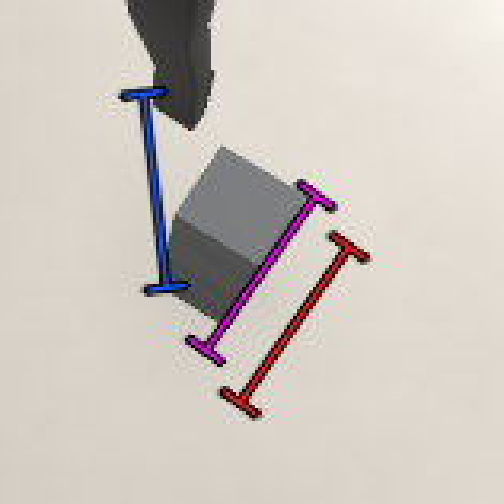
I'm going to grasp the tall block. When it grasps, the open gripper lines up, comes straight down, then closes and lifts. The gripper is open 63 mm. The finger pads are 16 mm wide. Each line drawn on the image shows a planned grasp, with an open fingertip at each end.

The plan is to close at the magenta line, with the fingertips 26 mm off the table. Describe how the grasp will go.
It's held firmly, and lifts cleanly.
